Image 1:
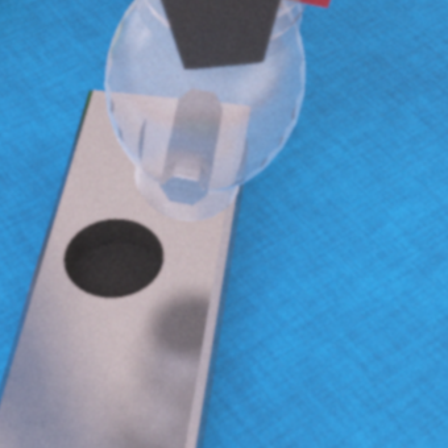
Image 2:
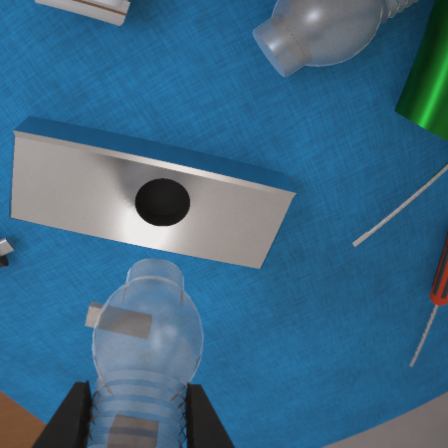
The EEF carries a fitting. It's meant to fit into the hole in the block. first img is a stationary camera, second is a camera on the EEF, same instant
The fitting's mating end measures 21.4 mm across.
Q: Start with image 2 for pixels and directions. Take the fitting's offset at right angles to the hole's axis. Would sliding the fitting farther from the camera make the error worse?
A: Yes

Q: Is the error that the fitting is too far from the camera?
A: Yes

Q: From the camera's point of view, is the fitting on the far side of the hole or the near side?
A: The far side

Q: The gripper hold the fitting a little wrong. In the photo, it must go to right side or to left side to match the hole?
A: Right side

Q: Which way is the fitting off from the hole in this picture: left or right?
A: left

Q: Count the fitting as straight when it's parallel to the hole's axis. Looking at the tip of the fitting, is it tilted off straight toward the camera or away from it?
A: Toward

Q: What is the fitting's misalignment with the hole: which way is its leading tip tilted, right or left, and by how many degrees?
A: Right, 3 degrees

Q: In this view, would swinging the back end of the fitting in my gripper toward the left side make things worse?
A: Yes
